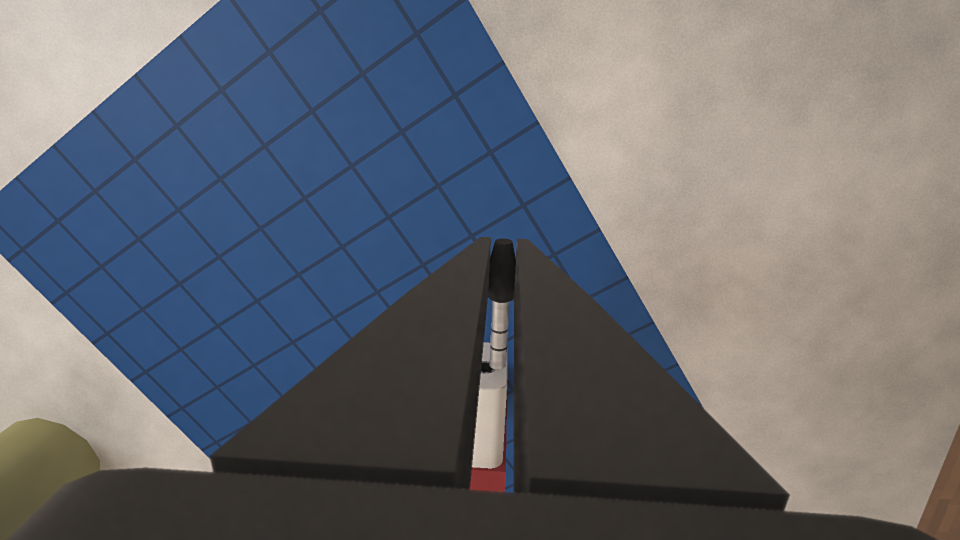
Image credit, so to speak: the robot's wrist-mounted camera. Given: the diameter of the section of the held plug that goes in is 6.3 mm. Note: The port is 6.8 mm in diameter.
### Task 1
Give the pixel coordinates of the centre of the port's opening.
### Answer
[485, 367]
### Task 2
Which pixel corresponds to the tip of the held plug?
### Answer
[497, 367]
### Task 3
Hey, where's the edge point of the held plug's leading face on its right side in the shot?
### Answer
[503, 367]
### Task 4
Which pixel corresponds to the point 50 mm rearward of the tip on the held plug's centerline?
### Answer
[503, 244]
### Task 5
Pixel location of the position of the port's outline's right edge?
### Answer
[493, 367]
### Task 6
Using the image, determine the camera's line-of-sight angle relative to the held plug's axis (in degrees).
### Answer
57°
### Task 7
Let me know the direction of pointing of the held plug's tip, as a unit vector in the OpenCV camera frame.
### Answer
[-0.03, 0.92, 0.38]
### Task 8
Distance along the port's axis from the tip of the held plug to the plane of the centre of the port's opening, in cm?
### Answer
0.29 cm
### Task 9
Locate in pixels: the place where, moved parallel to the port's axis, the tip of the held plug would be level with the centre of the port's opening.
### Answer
[497, 373]
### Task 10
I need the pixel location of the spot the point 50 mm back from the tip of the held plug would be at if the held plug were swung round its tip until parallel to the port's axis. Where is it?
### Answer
[503, 244]
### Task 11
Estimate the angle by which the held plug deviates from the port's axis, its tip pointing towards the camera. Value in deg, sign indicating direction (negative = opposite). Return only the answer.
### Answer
0
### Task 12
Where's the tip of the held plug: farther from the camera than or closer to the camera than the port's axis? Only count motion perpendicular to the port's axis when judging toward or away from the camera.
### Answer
closer
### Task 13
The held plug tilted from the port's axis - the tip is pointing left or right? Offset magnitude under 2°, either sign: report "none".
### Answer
none
